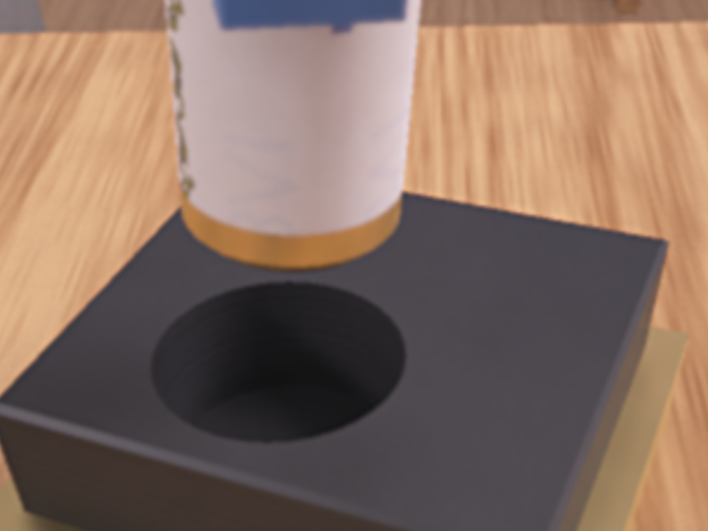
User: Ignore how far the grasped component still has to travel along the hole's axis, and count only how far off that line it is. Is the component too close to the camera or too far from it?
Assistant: Too close

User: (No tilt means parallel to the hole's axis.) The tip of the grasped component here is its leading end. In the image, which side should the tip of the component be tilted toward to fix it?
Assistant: Right

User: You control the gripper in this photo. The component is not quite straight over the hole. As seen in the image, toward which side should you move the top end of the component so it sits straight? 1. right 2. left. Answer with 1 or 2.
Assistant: 2

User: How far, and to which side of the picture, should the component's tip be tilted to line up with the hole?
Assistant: 4° to the right

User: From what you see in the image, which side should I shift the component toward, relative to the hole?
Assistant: The left
